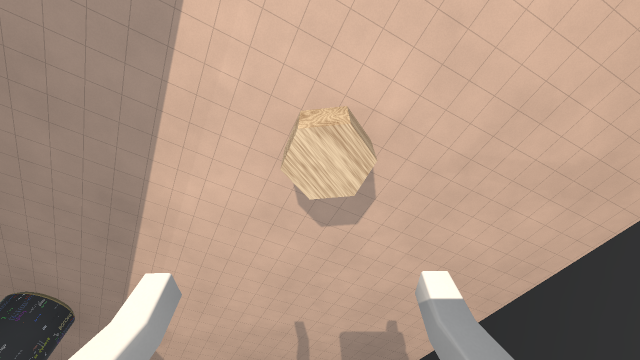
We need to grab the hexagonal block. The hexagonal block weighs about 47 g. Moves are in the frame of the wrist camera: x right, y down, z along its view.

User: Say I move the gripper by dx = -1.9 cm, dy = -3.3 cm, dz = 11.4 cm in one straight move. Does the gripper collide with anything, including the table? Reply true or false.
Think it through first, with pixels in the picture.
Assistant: Path of the gripper's tip: (296, 284) to (284, 187)
Height above the table: 12.4 cm to 1.1 cm
After 10.3 cm, a finger hits the hexagonal block at (348, 187).
Answer: true

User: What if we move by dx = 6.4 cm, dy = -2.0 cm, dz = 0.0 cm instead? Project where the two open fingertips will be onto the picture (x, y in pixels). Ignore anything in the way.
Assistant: (346, 232) and (588, 230)
